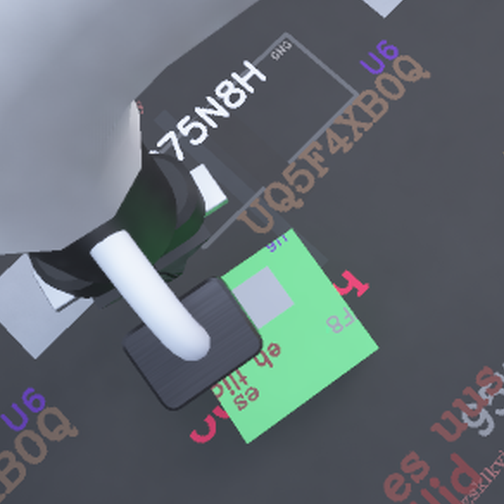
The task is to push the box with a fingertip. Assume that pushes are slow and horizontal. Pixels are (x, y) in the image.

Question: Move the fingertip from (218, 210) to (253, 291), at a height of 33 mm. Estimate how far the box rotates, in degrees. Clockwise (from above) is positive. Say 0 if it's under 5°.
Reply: 0

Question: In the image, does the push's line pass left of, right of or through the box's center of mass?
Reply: Through it

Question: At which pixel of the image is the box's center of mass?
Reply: (272, 335)

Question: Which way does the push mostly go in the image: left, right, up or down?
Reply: down
